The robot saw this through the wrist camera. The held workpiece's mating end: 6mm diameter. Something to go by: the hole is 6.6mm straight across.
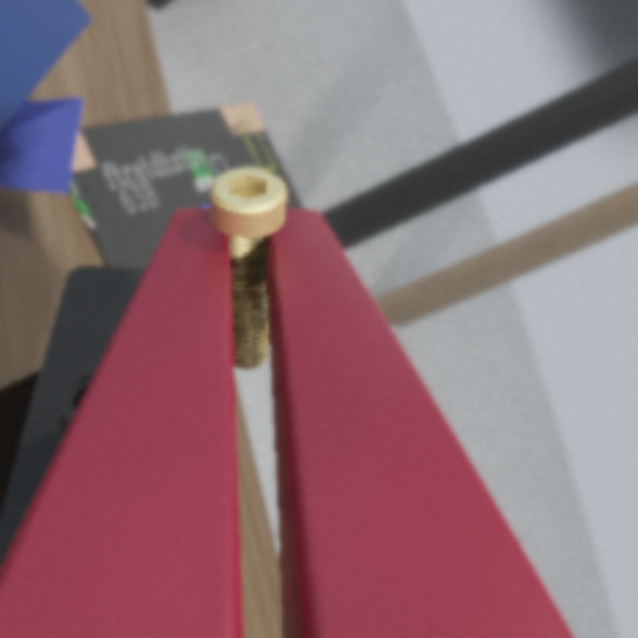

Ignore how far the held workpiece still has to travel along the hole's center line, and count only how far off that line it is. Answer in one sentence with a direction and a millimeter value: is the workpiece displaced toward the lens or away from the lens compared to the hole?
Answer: It is displaced 1.4 mm toward the lens.
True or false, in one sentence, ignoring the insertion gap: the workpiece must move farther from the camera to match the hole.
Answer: True, it must move farther from the camera.
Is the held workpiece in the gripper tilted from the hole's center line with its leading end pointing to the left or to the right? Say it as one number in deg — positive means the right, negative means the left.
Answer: 1
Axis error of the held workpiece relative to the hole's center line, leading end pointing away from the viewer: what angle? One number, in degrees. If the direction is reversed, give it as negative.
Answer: -4
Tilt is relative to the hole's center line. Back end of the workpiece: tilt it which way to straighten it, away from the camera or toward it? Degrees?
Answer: Toward the camera, 4°
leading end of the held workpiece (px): (247, 356)
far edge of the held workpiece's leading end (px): (245, 341)
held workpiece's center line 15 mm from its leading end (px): (247, 274)
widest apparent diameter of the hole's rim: 44 px
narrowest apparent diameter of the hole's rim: 34 px
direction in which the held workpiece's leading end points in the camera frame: [0.03, 0.78, 0.63]
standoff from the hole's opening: 9.4 mm
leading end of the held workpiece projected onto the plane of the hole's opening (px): (245, 397)
